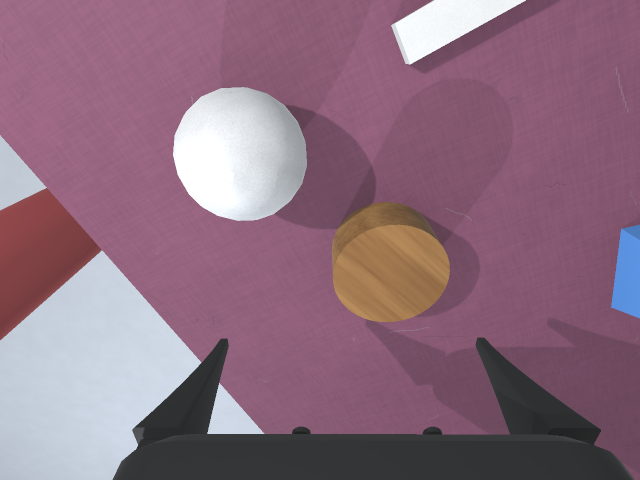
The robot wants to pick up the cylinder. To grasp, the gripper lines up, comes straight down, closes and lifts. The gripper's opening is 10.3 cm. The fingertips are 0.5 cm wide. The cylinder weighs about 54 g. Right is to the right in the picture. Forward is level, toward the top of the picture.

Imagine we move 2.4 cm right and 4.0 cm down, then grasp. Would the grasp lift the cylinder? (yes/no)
no
